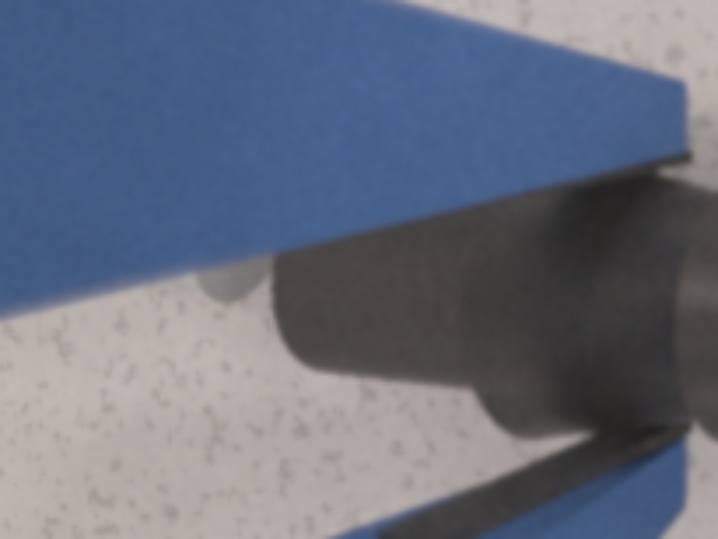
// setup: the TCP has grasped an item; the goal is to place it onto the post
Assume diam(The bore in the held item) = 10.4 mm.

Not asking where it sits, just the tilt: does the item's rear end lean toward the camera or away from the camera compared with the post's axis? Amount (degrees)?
3 degrees toward
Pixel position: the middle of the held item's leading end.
[340, 272]
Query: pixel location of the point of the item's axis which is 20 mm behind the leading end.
[552, 291]
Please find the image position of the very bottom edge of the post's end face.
[219, 302]
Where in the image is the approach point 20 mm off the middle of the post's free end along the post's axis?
[437, 296]
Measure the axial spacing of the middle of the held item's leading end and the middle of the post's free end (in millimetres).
10.6
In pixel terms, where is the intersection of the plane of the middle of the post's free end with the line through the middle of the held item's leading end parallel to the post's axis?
[238, 245]
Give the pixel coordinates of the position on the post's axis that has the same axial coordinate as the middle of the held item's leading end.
[341, 270]
